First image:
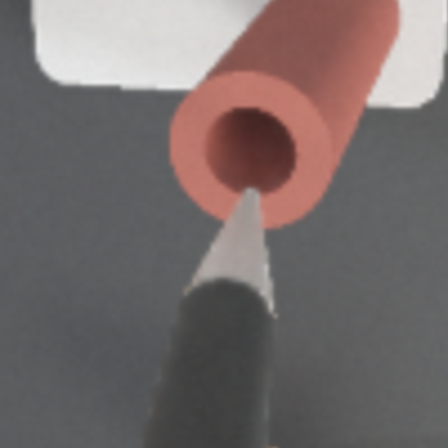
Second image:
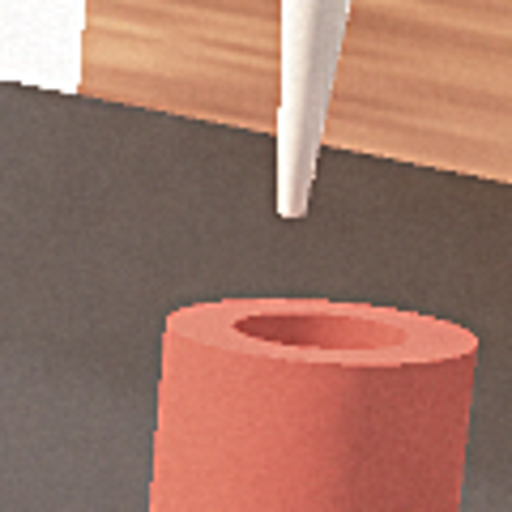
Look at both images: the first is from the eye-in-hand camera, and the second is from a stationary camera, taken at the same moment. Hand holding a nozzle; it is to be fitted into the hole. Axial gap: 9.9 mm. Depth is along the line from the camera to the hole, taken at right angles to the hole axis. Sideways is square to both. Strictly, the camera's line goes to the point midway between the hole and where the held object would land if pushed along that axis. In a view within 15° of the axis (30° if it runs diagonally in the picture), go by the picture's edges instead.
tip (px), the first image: (251, 194)
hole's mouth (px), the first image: (250, 152)
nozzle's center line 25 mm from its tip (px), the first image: (239, 250)
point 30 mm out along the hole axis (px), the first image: (194, 242)
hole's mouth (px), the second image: (321, 331)
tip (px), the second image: (291, 211)
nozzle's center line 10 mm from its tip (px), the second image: (305, 97)
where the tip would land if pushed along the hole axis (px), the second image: (280, 330)
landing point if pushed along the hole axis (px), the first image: (266, 167)
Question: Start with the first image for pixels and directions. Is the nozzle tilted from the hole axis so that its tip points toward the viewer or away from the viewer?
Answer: away
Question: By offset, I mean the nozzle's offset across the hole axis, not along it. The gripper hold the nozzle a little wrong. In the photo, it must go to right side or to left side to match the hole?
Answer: Left side
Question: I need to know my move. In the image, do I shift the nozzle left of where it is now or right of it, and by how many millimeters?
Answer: Left of it, 3.5 mm
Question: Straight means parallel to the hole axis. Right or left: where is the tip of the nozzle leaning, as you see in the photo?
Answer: left
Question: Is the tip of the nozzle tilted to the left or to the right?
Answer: The tip is tilted to the left.
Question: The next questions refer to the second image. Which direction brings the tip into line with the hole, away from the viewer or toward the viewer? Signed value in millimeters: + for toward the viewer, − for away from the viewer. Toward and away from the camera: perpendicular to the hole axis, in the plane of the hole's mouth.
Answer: -0.9
